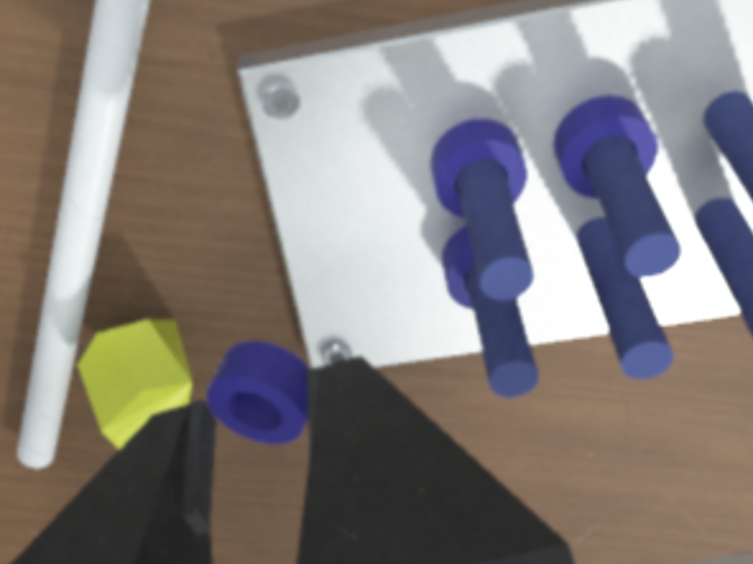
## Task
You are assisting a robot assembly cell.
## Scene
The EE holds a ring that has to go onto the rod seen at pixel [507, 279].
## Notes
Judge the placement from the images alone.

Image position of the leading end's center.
(271, 374)
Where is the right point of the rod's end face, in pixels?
(535, 275)
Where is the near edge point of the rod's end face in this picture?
(507, 257)
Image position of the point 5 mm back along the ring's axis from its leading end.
(259, 401)
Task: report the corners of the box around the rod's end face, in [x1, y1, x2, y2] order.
[480, 257, 535, 300]
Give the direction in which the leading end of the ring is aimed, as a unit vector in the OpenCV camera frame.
[0.34, -0.74, 0.58]
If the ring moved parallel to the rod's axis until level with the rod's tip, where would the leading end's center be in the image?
(271, 349)
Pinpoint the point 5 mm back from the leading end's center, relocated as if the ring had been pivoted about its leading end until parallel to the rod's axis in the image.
(270, 399)
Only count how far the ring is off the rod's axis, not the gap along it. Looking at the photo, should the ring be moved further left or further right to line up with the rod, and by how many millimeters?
Further right, 33.7 mm
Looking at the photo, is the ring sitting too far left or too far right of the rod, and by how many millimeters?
Too far left, 33.7 mm
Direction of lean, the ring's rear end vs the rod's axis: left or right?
left
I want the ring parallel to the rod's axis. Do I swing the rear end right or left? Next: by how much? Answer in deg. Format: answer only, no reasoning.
right, 20°
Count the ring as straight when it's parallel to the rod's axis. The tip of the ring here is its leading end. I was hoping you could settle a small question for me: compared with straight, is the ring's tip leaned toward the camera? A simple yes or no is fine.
Yes
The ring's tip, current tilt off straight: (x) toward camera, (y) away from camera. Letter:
x
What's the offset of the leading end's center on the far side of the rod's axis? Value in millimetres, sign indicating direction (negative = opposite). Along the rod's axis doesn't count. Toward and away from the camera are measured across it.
7.2
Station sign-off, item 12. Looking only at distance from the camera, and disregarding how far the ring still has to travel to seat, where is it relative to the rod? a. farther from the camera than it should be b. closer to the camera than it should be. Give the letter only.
a
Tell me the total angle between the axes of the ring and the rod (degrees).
21°
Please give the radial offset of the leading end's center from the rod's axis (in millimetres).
34.5 mm
